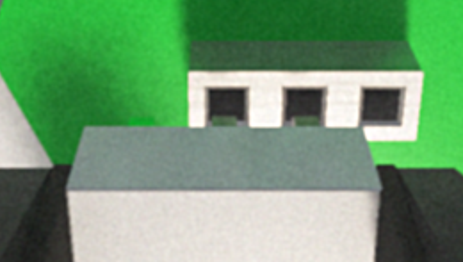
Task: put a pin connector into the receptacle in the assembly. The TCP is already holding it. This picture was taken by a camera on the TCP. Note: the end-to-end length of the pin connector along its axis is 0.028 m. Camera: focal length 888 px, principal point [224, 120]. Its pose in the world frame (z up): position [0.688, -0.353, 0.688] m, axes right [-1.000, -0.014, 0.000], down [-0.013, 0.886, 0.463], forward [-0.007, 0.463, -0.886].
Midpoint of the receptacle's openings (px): [304, 106]
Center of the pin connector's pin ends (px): [224, 127]
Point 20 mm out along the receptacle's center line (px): [316, 173]
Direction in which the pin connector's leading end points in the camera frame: [0.00, -0.46, 0.89]
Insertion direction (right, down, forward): [0.00, -0.46, 0.89]
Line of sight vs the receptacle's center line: 27.1°
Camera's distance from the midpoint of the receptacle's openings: 13.8 cm
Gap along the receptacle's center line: 7.1 mm
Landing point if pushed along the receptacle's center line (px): [224, 105]
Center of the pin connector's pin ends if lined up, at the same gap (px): [308, 128]
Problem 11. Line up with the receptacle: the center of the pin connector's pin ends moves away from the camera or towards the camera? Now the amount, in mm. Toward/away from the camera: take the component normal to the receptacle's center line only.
1.4 mm away
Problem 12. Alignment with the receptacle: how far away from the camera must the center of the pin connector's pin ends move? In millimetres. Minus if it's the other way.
+1.4
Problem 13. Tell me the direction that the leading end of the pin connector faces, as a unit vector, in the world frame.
[0.00, 0.00, -1.00]
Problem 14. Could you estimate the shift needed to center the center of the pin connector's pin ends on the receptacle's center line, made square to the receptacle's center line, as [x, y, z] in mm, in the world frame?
[-12.4, 0.0, 0.0]
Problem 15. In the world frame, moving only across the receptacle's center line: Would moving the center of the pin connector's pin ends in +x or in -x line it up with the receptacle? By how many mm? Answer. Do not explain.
12.4 mm -x
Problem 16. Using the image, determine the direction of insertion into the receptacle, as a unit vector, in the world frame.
[0.00, 0.00, -1.00]
